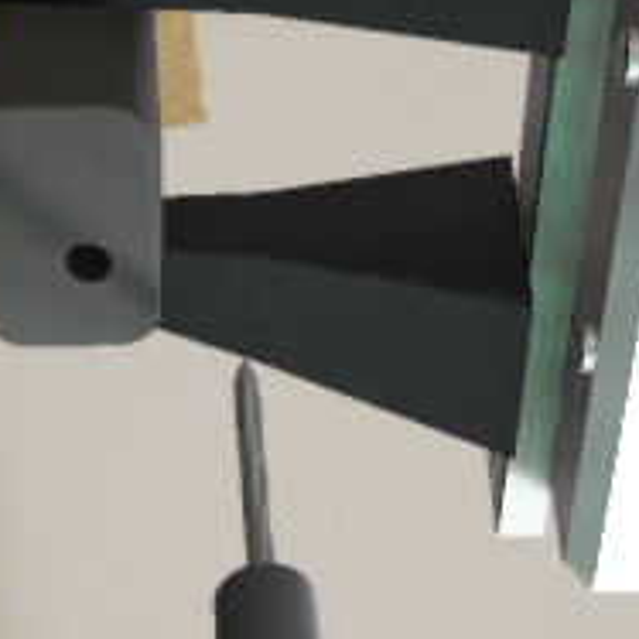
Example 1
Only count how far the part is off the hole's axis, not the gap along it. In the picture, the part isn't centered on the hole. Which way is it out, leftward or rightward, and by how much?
Rightward, 15.6 mm
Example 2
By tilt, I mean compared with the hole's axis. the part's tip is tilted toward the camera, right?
no
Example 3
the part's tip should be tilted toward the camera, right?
yes
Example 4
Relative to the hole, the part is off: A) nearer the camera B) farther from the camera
B
